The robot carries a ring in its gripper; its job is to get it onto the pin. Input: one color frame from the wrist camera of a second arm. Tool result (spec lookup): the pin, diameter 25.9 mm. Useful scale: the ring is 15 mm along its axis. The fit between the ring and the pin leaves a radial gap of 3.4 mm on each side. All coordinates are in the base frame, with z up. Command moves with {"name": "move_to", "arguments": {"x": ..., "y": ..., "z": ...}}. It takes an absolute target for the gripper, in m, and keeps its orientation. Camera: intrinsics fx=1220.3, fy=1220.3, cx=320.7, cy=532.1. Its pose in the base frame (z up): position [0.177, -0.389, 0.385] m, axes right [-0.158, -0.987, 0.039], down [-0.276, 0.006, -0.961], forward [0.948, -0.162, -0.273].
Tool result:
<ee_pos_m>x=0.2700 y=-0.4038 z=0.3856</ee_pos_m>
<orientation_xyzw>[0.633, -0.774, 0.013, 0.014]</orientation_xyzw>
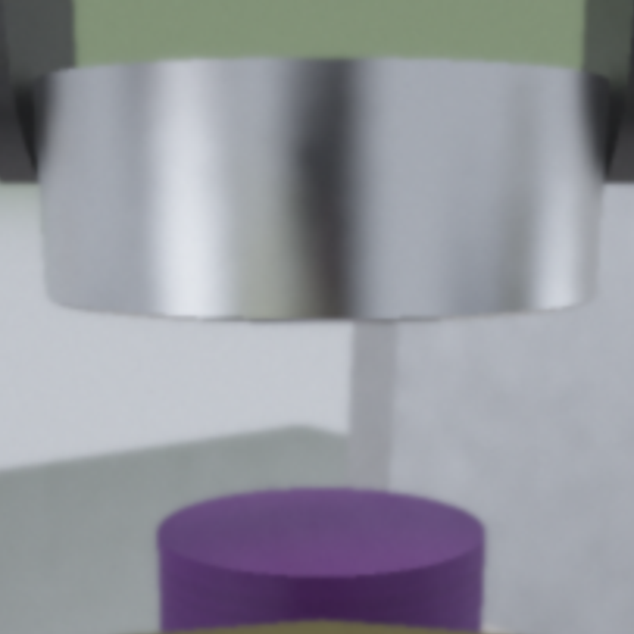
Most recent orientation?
[0.633, -0.774, 0.013, 0.014]
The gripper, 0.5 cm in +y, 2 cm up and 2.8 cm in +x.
{"name": "move_to", "arguments": {"x": 0.2980, "y": -0.3988, "z": 0.4056}}
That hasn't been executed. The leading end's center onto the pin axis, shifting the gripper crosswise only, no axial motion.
{"name": "move_to", "arguments": {"x": 0.2700, "y": -0.4038, "z": 0.3856}}
